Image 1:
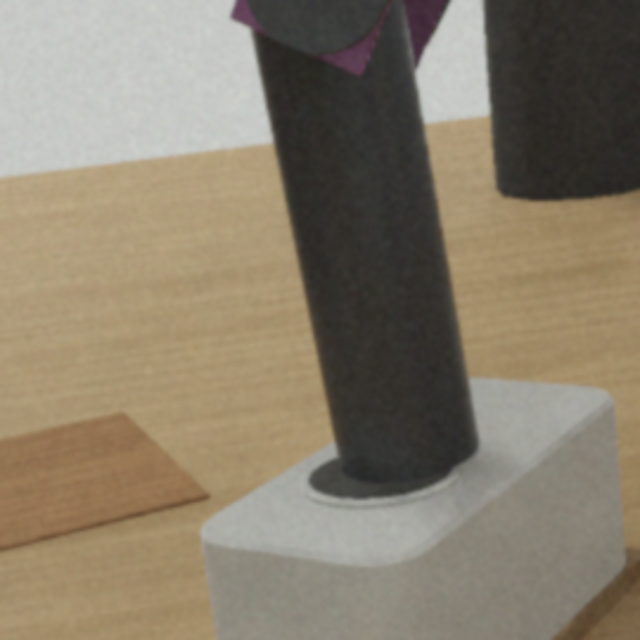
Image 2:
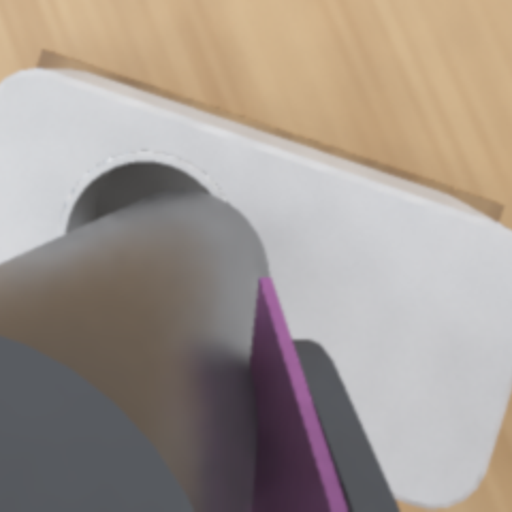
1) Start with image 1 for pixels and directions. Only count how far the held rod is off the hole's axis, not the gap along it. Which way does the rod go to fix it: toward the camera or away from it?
Toward the camera, 4.7 mm.

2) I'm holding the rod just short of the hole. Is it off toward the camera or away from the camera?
It's off away from the camera.

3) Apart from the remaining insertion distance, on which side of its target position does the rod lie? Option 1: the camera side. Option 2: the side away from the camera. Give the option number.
2

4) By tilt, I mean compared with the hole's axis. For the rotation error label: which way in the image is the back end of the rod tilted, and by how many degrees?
Left, 4°

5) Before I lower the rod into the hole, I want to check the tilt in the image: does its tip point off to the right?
Yes

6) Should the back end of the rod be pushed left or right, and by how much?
Right, 4°

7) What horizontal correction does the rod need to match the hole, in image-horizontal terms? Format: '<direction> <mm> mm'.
left 5.5 mm
